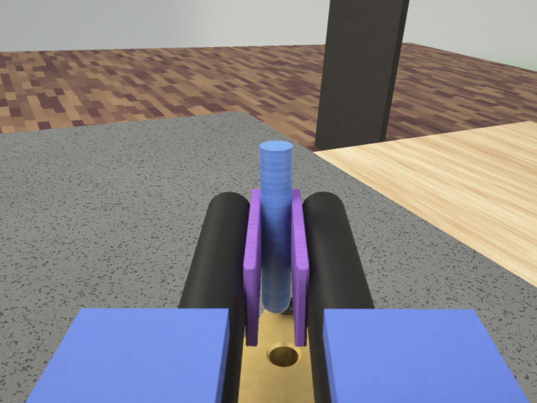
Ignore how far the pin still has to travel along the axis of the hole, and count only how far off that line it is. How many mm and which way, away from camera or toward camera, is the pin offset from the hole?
3 mm away from the camera.
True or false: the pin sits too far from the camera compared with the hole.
True
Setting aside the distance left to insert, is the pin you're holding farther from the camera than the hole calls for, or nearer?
Farther
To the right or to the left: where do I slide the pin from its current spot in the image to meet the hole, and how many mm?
To the right, 2 mm
